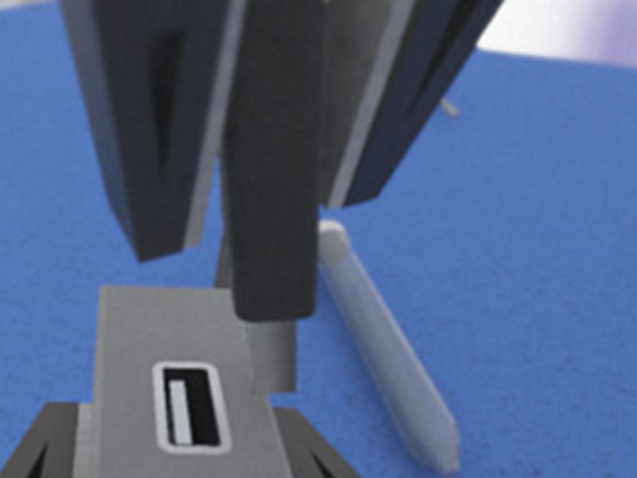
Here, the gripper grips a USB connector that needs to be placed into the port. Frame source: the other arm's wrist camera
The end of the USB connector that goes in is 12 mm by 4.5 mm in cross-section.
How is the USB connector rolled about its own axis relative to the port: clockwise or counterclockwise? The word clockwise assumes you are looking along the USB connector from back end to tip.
clockwise
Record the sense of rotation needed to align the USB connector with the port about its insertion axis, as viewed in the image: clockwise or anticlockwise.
anticlockwise
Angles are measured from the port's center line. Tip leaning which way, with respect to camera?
Away from the camera.
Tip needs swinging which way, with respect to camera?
Toward the camera.
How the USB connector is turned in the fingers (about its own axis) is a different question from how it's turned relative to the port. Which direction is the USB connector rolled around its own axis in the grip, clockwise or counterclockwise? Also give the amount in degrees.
clockwise, 23°
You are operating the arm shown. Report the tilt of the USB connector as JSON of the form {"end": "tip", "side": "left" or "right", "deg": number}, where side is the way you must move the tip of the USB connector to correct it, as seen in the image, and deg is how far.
{"end": "tip", "side": "left", "deg": 6}
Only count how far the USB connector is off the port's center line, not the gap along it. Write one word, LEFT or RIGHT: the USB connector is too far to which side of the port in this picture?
RIGHT
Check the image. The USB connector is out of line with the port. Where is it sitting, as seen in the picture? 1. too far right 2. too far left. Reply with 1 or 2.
1
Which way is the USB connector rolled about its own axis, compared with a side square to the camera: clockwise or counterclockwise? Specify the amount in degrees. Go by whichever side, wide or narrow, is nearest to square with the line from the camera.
counterclockwise, 6°
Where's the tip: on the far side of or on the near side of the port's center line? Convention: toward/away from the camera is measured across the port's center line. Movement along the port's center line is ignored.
far side
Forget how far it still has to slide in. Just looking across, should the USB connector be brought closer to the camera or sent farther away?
closer
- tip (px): (267, 348)
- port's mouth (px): (189, 404)
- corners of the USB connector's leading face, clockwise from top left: (239, 308), (280, 305), (298, 394), (251, 396)
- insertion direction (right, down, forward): [-0.05, 0.94, 0.34]
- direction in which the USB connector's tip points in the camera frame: [0.11, 0.81, 0.57]
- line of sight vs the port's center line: 53°
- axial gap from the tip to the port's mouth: 0.0042 m
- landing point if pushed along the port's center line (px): (262, 382)
